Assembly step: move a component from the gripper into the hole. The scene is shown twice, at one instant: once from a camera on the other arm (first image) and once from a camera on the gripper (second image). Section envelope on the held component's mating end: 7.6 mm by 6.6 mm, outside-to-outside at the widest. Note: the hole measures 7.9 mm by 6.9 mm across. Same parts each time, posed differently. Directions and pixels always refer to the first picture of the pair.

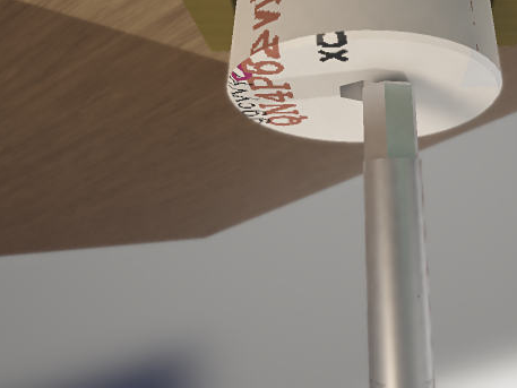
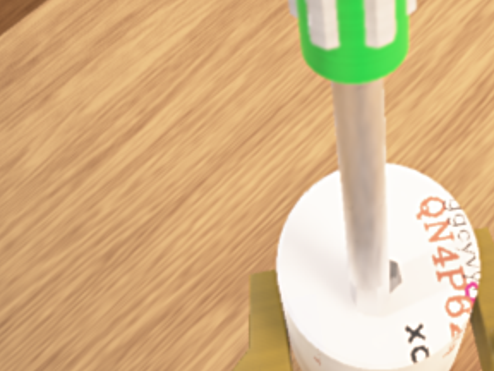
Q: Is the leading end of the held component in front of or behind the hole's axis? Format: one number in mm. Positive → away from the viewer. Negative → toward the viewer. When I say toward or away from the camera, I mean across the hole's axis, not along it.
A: -3.9
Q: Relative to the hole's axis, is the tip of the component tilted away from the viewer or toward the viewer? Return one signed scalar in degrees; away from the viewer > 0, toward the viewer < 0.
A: -10
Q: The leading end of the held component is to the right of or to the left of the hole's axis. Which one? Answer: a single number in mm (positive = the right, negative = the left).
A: 3.6
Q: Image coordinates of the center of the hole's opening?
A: (363, 91)

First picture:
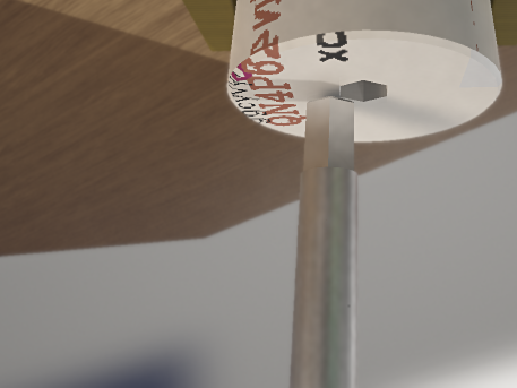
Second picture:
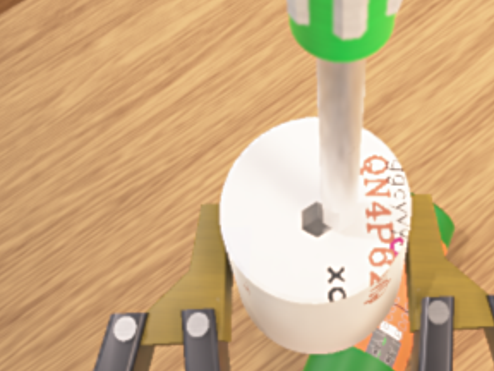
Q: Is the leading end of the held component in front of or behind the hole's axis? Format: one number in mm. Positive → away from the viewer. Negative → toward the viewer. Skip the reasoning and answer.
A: 0.2
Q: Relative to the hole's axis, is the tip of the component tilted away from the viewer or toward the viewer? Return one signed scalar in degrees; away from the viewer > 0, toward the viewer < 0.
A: 0
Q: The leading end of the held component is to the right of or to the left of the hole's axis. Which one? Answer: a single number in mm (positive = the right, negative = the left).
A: -4.6
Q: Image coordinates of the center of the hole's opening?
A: (363, 91)

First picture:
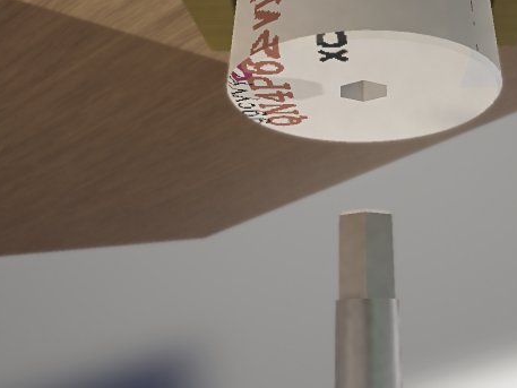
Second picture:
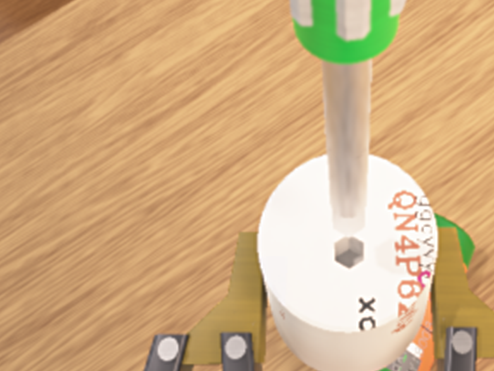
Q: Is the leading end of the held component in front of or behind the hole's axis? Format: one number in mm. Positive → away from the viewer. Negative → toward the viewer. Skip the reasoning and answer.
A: 0.0
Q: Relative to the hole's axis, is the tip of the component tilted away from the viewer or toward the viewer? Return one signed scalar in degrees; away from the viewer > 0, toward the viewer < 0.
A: 0
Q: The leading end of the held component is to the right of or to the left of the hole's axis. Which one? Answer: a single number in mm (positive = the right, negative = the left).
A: 0.0
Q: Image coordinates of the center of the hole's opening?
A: (363, 91)

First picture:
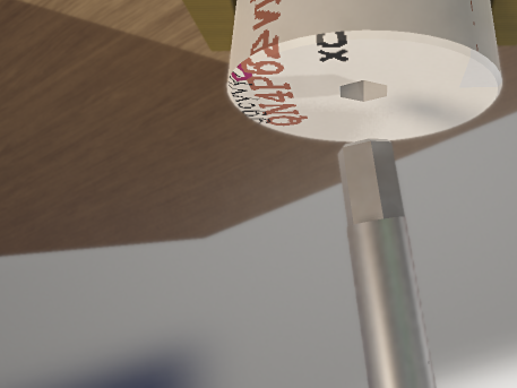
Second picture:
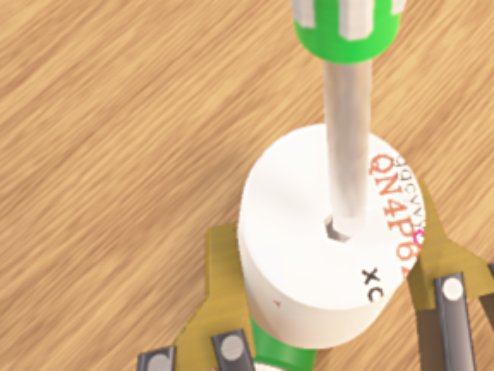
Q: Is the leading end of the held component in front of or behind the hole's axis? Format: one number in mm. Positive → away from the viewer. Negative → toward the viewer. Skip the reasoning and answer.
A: -1.8
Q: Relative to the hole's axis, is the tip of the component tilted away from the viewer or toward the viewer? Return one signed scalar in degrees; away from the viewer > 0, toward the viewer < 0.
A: -5
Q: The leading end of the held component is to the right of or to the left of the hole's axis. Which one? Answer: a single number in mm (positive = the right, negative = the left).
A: -0.1
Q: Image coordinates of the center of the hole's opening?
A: (363, 91)

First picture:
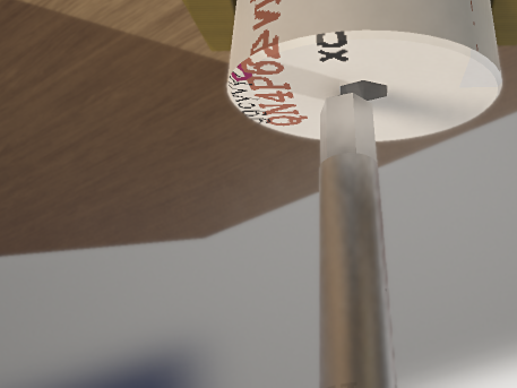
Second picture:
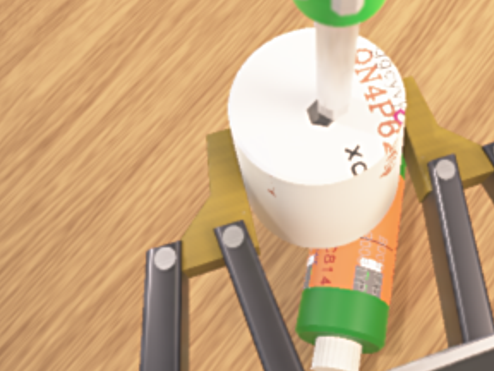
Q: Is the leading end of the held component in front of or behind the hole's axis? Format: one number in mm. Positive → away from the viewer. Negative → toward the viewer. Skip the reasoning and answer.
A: 0.2
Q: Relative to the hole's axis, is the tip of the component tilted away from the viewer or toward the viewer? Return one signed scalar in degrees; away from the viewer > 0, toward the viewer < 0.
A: 15
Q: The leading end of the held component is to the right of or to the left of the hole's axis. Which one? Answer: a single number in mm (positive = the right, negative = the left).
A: -2.6
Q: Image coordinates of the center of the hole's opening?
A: (363, 91)
